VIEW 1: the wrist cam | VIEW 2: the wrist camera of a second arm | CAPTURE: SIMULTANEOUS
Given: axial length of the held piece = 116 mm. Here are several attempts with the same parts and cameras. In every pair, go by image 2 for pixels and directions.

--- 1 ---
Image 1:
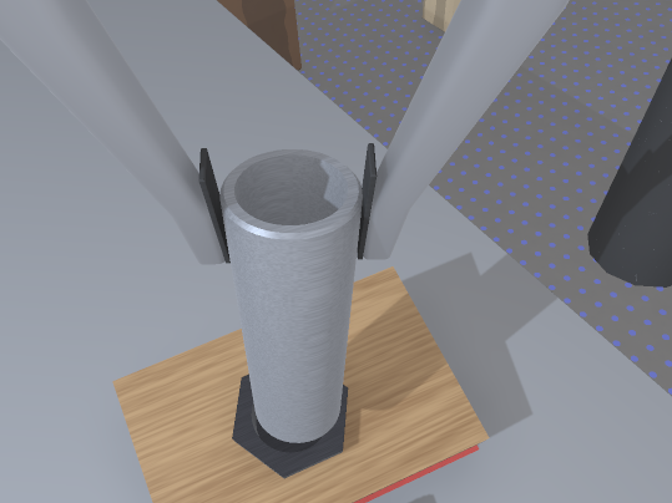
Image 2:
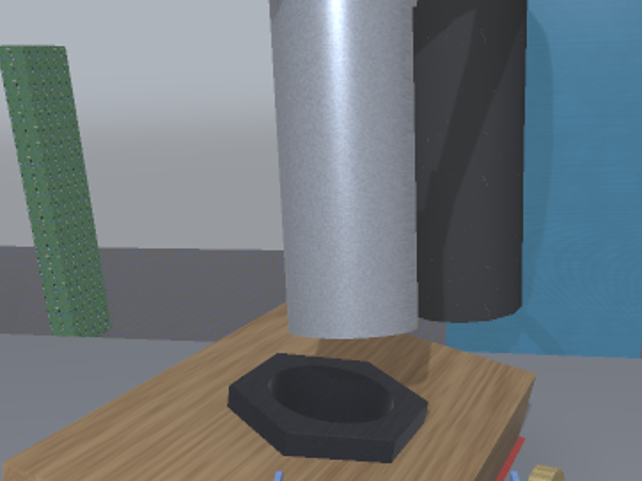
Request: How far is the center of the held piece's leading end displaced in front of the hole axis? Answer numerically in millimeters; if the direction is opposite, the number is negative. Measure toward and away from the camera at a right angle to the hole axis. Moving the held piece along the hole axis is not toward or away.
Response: -2.5
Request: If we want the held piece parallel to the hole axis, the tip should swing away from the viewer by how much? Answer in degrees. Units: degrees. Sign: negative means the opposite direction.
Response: 13
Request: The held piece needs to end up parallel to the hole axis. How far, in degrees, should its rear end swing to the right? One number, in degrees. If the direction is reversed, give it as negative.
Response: 12
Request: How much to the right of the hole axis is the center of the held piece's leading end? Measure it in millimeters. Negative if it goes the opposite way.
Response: 3.2
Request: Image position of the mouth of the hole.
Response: (331, 392)
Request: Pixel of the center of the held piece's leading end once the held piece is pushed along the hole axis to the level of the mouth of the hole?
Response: (342, 391)

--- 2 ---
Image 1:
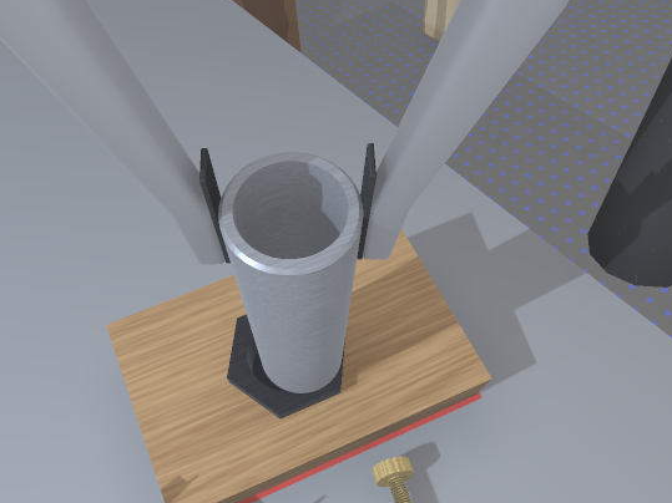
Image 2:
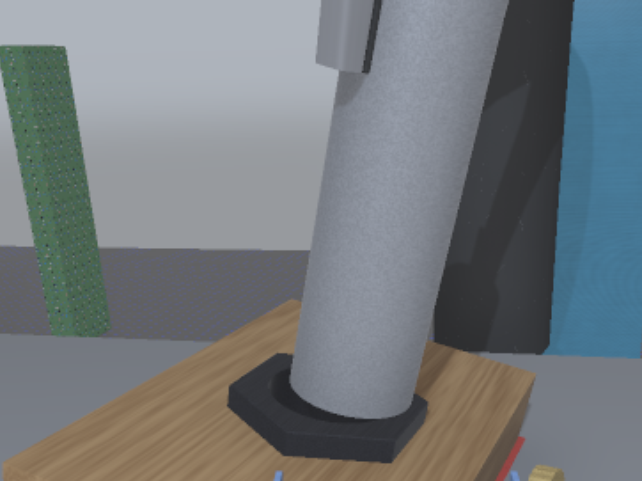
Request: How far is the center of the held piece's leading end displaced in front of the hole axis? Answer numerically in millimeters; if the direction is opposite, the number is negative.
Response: -4.0
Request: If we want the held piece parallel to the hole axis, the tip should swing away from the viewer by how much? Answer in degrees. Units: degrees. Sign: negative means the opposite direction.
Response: 0
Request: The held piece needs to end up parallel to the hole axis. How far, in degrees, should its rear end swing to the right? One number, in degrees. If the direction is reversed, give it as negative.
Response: -1
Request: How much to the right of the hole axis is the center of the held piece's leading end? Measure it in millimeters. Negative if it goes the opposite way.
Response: 5.7
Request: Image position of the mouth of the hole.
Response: (331, 392)
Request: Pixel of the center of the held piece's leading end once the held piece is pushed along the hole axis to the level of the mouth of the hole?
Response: (350, 390)

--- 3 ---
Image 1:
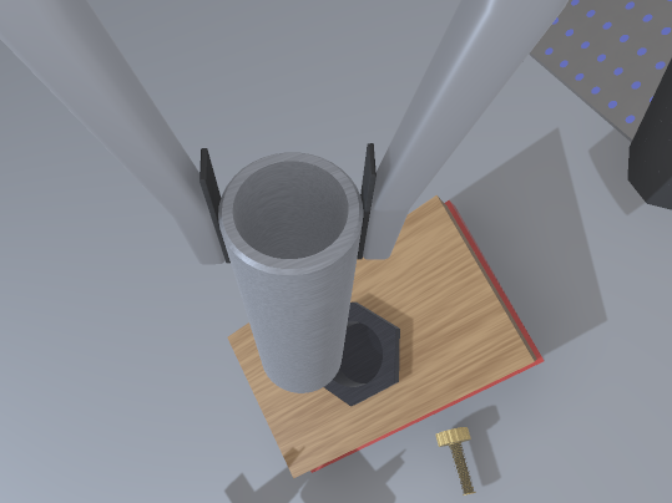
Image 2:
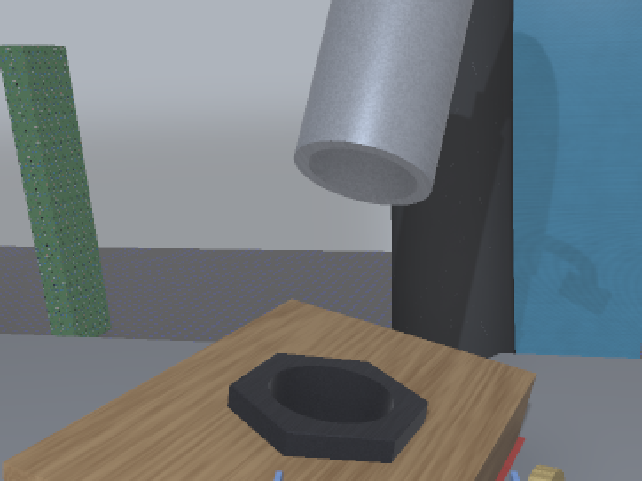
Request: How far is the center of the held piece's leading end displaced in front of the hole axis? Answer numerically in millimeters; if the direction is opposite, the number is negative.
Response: -2.5
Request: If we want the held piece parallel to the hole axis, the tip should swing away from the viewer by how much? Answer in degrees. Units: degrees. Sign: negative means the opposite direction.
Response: 33
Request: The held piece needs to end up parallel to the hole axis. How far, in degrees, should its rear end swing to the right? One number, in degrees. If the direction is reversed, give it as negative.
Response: -3
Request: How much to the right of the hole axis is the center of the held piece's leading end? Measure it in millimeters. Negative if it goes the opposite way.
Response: -1.3
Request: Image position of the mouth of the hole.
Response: (331, 392)
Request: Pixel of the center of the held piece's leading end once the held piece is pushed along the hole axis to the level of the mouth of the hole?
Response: (328, 388)
